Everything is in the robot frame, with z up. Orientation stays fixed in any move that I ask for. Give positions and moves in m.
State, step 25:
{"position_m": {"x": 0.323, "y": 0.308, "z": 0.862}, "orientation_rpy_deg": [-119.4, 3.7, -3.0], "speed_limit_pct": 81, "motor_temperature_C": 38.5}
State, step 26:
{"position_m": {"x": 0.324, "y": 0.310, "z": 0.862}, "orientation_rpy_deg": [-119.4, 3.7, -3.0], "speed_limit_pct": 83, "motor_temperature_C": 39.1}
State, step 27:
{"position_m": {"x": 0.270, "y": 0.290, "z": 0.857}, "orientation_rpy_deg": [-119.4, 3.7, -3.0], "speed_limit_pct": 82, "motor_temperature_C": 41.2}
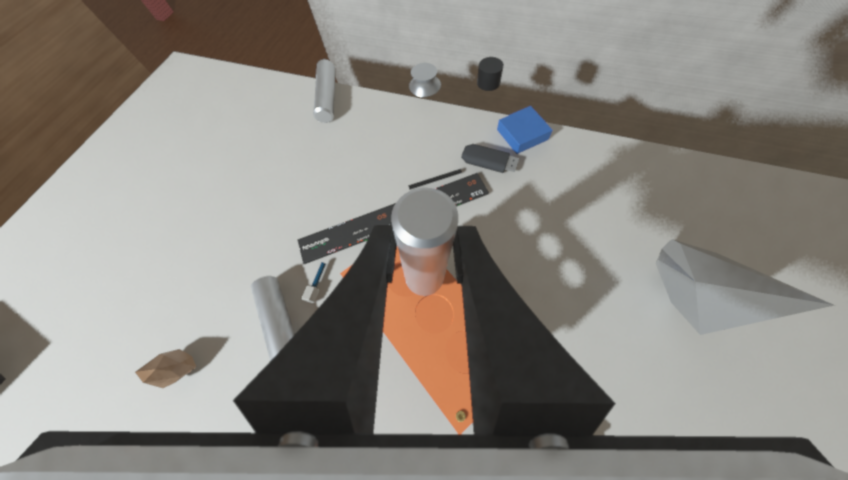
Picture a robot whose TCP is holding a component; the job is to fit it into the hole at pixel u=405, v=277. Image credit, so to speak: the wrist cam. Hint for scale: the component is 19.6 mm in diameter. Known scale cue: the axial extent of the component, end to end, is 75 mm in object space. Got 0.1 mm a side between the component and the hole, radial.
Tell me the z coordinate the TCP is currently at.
0.857
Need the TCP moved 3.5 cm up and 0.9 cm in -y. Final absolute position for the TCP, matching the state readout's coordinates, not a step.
{"x": 0.270, "y": 0.281, "z": 0.892}
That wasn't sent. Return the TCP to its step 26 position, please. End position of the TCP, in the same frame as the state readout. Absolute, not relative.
{"x": 0.324, "y": 0.310, "z": 0.862}
